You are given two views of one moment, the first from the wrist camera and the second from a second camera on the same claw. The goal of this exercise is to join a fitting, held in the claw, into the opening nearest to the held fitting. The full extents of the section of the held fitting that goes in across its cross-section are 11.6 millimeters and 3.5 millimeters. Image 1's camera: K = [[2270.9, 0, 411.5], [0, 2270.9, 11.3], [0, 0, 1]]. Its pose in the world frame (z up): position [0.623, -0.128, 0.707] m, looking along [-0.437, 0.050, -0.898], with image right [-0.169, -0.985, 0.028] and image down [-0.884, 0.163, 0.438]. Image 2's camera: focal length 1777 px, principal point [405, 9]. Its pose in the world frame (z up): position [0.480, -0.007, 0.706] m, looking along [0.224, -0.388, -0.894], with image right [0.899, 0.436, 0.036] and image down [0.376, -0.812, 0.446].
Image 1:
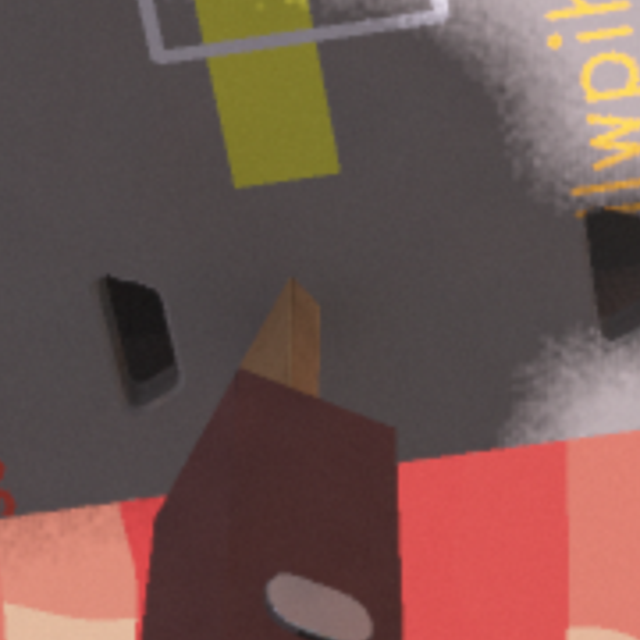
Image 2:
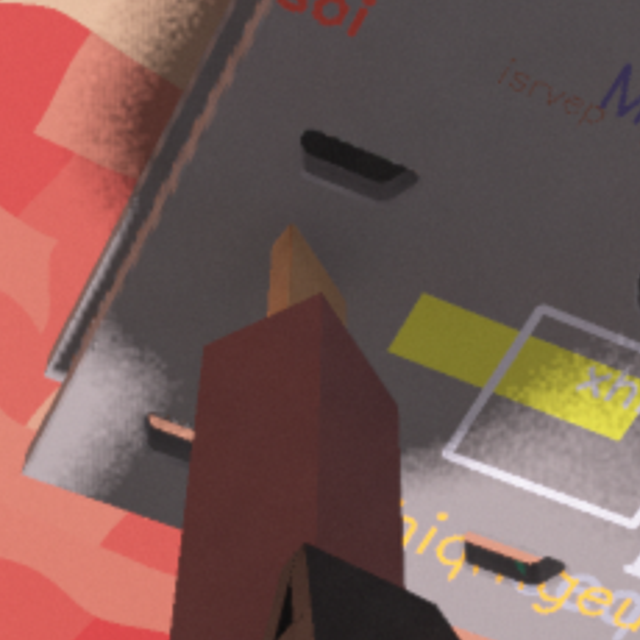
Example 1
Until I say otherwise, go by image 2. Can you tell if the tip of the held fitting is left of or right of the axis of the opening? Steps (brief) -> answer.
Leading end at [305, 268], opening at [353, 171]
Gap along the axis ≈ 2.0 mm
Pushed straight in, it lands at [306, 257]
Its miss has a component of 47.5 px left
Scale that way ≈ 9.76 px/mm
Offset = 47.5 / 9.76 = 4.9 mm
=> left
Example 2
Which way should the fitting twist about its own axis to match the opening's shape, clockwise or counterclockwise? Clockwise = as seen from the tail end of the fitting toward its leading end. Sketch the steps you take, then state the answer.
Across its leading end, its midline runs from [291, 275] to [320, 262]
Matched to the opening, that would run from [298, 280] to [312, 256]
So it's rolled about 35° clockwise
=> counterclockwise
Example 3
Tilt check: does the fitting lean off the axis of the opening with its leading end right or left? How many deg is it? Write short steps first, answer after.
Leading end at [305, 268]
30 mm back along its center line: [298, 465]
If it were straight, that would be at [301, 465]
The difference has a component of 2.3 px left
At about 11.41 px/mm, that's 2.3 / 11.41 = 0.2 mm
Its tail end leans asin(0.2 / 30) = 0° that way
=> 0°
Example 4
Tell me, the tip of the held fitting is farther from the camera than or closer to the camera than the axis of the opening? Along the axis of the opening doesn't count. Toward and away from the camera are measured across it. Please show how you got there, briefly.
Image 2: leading end at [305, 268], opening at [353, 171]
Image 1: leading end at [279, 336], opening at [140, 344]
Let g be the gap along the axis, d the offset away from image 2's camera, and s the offset to the right in image 2
s ≈ -4.9 mm
In image 2 it looks 9.8 mm out along the axis: 0.53 g + 0.85 d + 0.02 s = 9.8
In image 1 it looks -1.9 mm out along the axis: 0.57 g - 0.57 d - 0.59 s = -1.9
Solving: g = 2.0 mm, d = 10.4 mm
=> farther
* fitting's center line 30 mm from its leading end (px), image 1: [269, 587]
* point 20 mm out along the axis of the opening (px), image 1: [118, 499]
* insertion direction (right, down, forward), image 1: [-0.03, -0.44, 0.90]
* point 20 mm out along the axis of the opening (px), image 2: [356, 287]
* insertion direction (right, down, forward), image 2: [-0.04, -0.45, 0.89]
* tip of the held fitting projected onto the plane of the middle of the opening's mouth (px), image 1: [279, 322]
